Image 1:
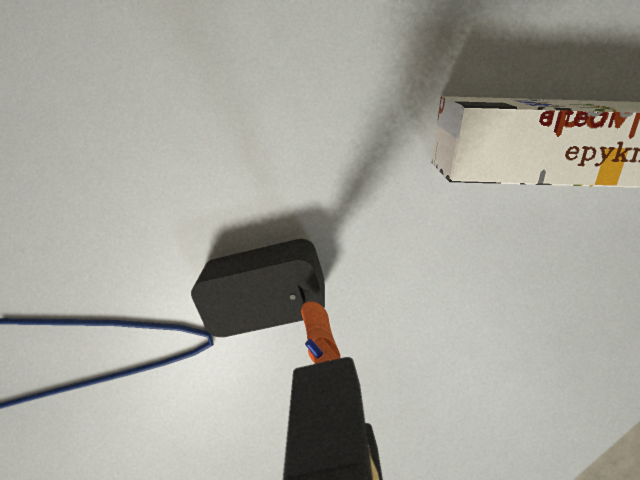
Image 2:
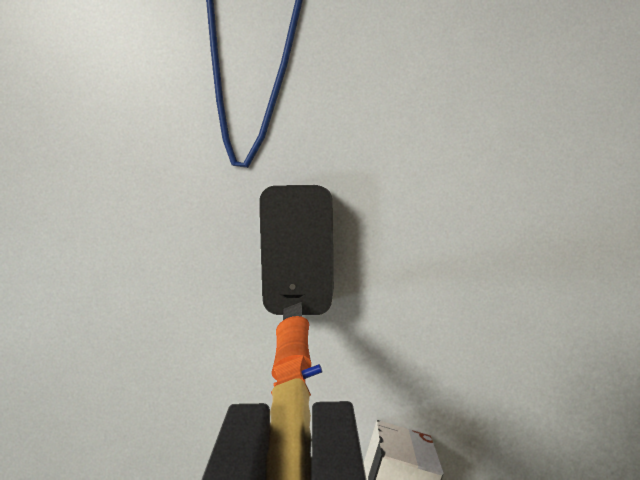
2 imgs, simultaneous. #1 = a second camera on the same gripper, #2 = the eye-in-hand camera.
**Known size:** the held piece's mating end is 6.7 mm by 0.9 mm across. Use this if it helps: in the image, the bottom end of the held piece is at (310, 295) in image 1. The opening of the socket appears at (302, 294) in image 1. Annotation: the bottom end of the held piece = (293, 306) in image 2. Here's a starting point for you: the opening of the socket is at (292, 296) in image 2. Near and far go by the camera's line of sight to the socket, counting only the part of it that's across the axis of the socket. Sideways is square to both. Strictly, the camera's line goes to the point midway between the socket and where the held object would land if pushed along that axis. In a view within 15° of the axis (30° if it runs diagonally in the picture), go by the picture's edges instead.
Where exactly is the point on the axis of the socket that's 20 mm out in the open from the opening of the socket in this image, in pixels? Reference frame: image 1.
(299, 329)

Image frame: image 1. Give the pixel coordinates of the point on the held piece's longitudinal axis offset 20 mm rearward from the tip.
(316, 321)

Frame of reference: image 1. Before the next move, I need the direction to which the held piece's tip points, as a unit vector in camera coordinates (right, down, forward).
[-0.12, -0.27, 0.96]

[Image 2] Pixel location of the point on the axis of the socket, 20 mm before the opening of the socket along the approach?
(284, 312)

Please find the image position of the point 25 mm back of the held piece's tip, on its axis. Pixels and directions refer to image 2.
(292, 342)

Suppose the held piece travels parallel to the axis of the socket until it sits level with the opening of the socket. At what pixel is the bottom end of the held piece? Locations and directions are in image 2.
(293, 304)

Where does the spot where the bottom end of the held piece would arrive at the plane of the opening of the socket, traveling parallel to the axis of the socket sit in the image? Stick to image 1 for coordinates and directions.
(310, 292)

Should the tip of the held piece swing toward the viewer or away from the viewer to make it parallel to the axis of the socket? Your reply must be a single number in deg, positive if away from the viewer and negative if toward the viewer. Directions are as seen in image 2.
5

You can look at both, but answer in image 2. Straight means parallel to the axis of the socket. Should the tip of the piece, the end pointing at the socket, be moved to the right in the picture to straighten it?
Yes

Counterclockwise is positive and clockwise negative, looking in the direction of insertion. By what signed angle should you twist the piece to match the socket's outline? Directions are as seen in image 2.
-21°

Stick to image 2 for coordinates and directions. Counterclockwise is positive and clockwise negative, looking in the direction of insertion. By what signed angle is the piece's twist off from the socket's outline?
+21°

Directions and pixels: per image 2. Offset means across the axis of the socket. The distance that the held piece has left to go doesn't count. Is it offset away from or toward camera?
Away

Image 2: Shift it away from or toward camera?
Toward

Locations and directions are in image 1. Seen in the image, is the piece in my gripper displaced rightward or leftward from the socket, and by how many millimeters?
Rightward, 2.6 mm

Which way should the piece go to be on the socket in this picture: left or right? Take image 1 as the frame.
left
